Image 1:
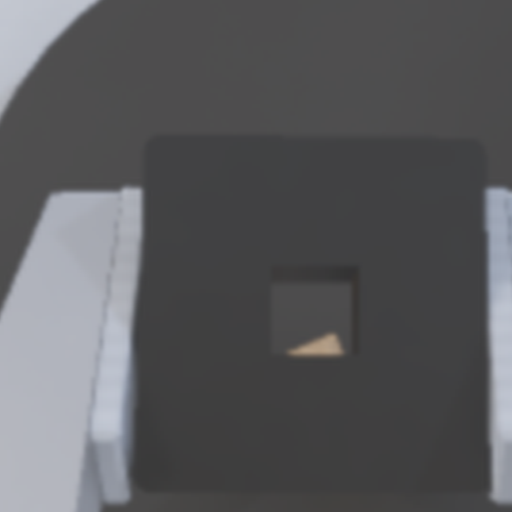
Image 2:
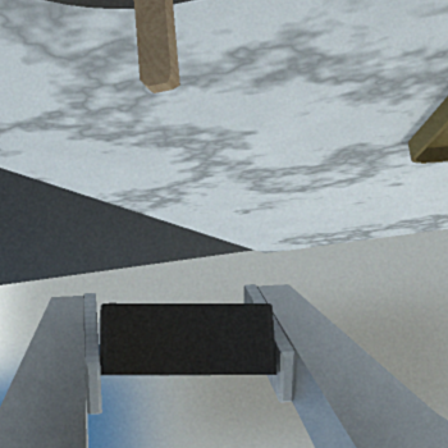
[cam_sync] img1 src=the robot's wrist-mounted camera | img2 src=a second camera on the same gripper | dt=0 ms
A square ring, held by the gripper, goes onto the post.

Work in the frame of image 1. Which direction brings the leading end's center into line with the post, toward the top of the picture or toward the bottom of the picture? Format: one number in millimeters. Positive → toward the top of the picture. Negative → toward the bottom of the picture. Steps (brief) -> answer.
Leading end at (310, 324), post at (318, 370)
Gap along the axis ≈ 43.0 mm
Pushed straight on, it lands at (320, 368)
Its miss has a component of 1.6 px toward the top of the picture
Scale that way ≈ 9.16 px/mm
Offset = 1.6 / 9.16 = 0.2 mm
So: -0.2

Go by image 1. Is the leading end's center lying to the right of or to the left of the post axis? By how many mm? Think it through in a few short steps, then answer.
Leading end at (310, 324), post at (318, 370)
Gap along the axis ≈ 43.0 mm
Pushed straight on, it lands at (320, 368)
Its miss has a component of 1.1 px to the right
Scale that way ≈ 8.96 px/mm
Offset = 1.1 / 8.96 = 0.1 mm
So: 0.1 mm right

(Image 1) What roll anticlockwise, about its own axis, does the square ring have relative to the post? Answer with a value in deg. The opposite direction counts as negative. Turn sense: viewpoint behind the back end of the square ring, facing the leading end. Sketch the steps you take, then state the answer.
Across its leading end, its midline runs from (147, 323) to (472, 325)
Matched to the post, that would run from (158, 387) to (458, 262)
So it's rolled about 23° clockwise
So: -23

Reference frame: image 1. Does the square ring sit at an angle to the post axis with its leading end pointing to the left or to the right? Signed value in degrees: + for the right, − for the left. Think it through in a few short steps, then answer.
Leading end at (310, 324)
10 mm back along its center line: (314, 310)
If it were straight, that would be at (307, 309)
The difference has a component of 6.9 px to the right
At about 12.51 px/mm, that's 6.9 / 12.51 = 0.6 mm
Its back end leans asin(0.6 / 10) = 3° that way, so its leading end points to the left
So: -3

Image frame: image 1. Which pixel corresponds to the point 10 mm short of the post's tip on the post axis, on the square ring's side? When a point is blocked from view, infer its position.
(317, 362)

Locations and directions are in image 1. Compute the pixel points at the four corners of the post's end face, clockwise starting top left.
(295, 360), (328, 346), (342, 380), (309, 394)

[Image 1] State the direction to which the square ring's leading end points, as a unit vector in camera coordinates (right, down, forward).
[-0.06, 0.26, 0.96]

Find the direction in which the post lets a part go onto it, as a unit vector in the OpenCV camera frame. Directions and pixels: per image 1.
[0.00, 0.27, 0.96]

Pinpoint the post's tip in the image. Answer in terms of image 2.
(160, 88)

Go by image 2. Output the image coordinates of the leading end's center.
(177, 310)

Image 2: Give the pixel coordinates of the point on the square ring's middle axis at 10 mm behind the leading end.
(179, 368)

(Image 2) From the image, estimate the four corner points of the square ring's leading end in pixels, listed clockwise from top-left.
(100, 302), (274, 303), (239, 317), (99, 317)

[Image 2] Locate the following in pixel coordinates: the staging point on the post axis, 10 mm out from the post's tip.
(164, 136)

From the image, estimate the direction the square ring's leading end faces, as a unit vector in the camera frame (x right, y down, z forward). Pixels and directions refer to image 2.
[0.00, -0.96, 0.29]

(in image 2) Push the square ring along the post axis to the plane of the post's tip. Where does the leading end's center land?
(160, 88)

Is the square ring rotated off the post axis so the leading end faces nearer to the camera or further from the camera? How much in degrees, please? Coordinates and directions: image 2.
1° further
